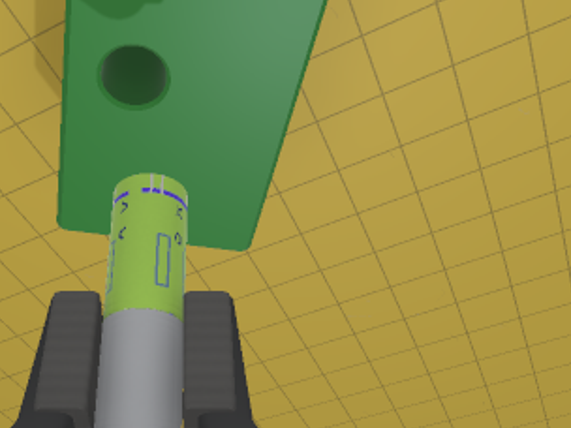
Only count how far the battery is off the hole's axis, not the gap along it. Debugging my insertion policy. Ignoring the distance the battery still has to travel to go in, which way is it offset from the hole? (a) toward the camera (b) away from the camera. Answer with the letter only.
a
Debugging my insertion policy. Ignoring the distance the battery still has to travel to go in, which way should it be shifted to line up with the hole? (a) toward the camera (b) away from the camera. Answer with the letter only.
b
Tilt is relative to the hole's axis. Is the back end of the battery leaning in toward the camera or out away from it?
away
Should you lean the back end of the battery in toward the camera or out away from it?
toward
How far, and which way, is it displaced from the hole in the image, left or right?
6 mm right
